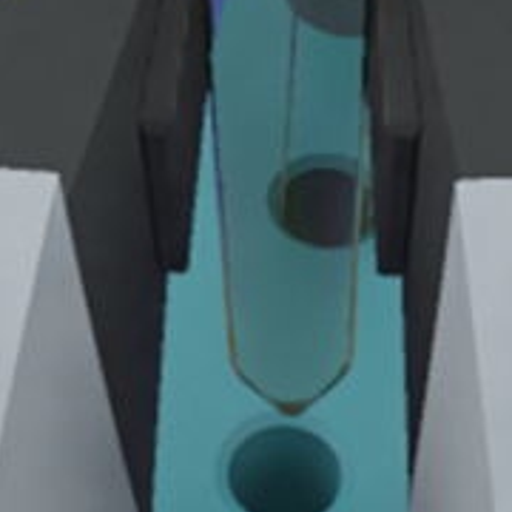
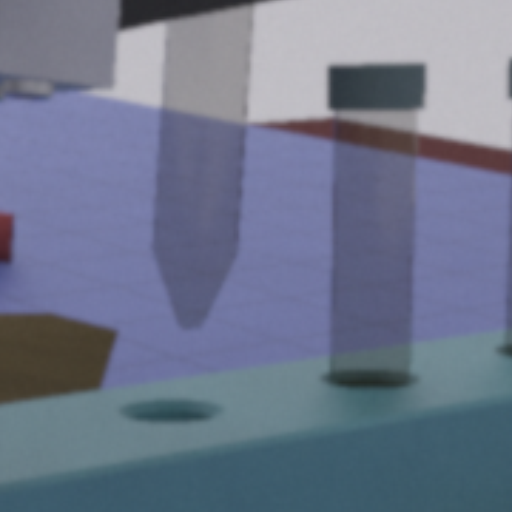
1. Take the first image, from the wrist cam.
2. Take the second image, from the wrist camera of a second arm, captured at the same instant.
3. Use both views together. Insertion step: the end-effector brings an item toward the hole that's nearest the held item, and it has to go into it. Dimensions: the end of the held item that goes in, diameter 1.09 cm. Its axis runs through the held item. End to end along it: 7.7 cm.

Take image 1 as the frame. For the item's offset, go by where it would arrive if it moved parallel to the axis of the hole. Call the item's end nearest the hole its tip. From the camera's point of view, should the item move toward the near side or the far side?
Toward the near side.
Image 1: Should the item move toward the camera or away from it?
toward
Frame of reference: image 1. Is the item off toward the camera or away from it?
away
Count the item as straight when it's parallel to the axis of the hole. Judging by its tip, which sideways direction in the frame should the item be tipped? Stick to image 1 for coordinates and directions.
Left
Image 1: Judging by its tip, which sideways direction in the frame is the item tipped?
Right
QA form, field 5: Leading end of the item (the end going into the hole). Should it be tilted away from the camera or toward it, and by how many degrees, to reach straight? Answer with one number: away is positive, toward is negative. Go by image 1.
8°
